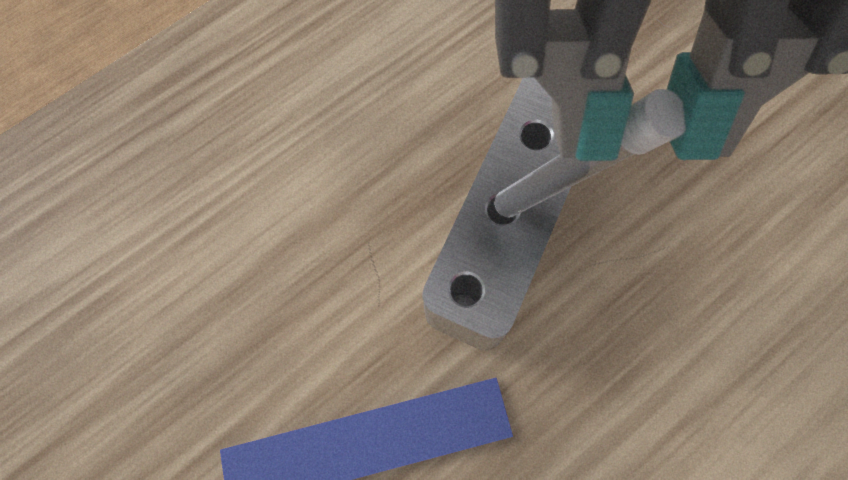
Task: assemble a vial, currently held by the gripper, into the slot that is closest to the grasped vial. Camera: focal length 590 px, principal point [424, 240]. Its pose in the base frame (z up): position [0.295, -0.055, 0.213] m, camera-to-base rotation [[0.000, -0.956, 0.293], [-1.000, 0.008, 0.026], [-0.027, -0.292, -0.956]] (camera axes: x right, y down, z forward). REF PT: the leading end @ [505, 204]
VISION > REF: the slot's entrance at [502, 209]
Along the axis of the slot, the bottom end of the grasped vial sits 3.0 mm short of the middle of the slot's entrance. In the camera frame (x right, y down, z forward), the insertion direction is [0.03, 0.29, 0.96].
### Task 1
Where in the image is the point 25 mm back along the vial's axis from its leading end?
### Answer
[546, 181]
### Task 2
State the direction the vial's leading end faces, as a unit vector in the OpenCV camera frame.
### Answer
[-0.32, 0.20, 0.93]
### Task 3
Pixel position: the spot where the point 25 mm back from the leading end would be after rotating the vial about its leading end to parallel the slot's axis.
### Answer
[515, 172]
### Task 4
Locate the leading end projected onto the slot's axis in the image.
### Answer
[503, 205]
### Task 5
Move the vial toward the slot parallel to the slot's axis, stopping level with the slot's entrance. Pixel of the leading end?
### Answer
[504, 207]
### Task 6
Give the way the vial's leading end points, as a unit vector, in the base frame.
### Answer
[0.08, 0.35, -0.93]
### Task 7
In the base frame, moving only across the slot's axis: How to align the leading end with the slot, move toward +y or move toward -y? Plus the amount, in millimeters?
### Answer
0.7 mm +y
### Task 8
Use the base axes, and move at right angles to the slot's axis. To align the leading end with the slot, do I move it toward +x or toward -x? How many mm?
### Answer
0.4 mm -x
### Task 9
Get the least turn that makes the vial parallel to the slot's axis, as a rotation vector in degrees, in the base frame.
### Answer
[-20, 5, 0]
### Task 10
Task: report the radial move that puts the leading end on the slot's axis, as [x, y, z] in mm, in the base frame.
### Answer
[-0.4, 0.7, 0.0]
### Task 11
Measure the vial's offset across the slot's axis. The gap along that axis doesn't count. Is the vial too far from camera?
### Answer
Yes
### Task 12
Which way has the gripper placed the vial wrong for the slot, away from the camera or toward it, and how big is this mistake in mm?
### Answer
Away from the camera, 0.6 mm.
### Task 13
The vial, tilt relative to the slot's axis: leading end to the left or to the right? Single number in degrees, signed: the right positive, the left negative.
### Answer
-21
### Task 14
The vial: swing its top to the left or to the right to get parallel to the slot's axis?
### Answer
Left
